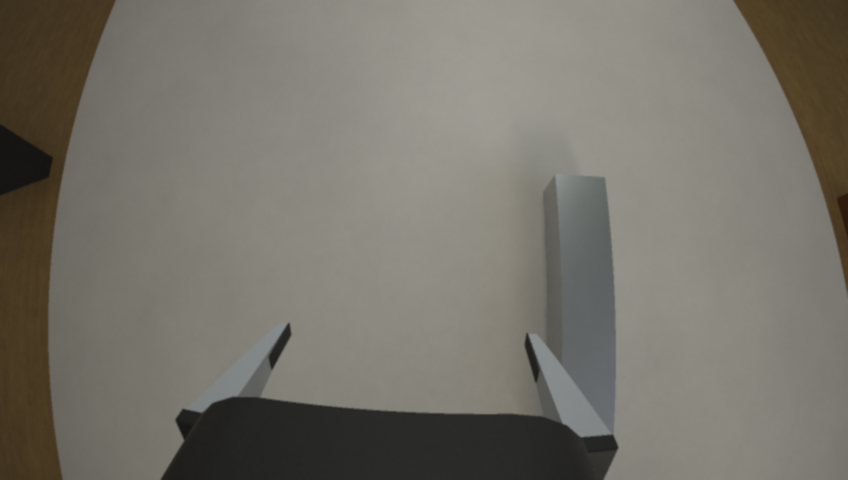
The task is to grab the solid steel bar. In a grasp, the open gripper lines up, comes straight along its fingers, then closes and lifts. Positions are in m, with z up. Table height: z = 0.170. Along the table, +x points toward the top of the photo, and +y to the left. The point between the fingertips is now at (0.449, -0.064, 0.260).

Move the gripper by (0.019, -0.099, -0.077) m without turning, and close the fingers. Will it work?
Yes.

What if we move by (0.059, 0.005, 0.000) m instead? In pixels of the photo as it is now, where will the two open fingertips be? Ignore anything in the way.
(289, 193) and (506, 199)

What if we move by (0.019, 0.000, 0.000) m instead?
(292, 283) and (523, 292)

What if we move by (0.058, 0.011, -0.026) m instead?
(294, 214) and (485, 219)

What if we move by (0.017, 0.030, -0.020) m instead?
(247, 292) and (447, 303)
